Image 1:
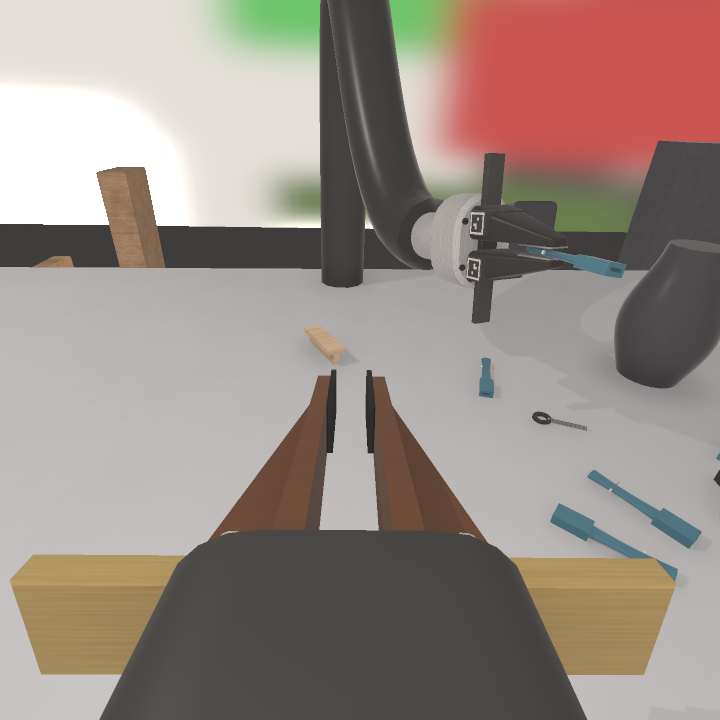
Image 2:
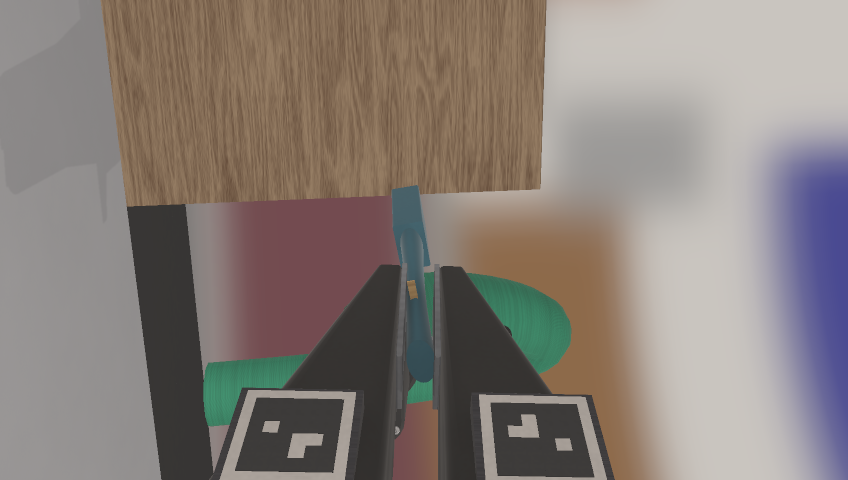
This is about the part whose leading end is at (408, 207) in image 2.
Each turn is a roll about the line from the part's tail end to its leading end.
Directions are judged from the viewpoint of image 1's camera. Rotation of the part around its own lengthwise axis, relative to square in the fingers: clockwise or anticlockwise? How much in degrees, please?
clockwise, 11°
